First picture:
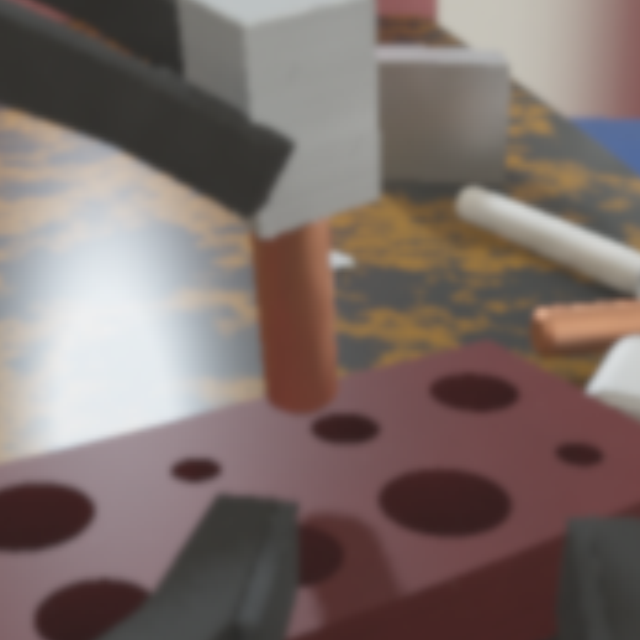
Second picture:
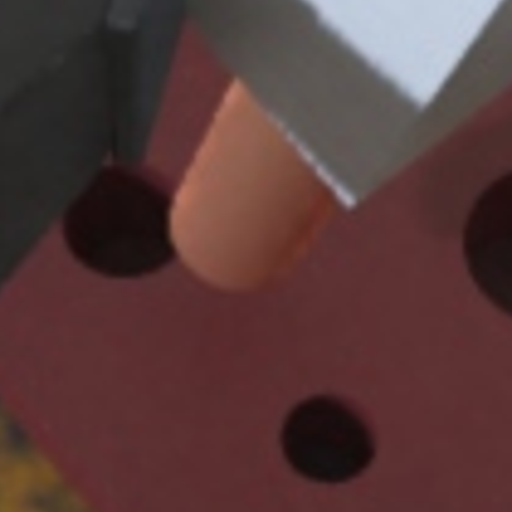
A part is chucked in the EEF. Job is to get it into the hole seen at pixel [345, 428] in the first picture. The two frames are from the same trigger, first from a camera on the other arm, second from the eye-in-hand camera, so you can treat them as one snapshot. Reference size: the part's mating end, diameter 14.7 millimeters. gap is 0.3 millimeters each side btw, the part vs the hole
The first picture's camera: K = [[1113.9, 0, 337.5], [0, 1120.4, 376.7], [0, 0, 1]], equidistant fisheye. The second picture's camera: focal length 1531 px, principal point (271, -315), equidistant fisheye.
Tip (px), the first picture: (301, 398)
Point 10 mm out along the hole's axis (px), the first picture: (345, 386)
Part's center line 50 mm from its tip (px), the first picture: (285, 174)
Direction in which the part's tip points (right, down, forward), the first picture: [0.04, 0.80, 0.60]
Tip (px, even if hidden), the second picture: (233, 234)
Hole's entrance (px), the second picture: (125, 219)
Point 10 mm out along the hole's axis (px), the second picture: (120, 183)
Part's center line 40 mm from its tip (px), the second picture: (336, 63)
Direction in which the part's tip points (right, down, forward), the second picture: [-0.24, 0.66, 0.71]
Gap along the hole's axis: 12.6 mm
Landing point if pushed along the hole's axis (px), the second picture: (233, 276)
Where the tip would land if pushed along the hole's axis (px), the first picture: (302, 453)
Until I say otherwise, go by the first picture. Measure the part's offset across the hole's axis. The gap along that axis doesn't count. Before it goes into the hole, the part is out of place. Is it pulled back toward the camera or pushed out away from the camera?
Pulled back
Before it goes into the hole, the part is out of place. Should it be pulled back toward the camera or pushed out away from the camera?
Pushed out
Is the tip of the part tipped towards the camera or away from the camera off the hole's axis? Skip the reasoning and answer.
Away
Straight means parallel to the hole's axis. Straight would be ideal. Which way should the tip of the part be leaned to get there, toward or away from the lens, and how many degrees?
Toward the lens, 12.5°
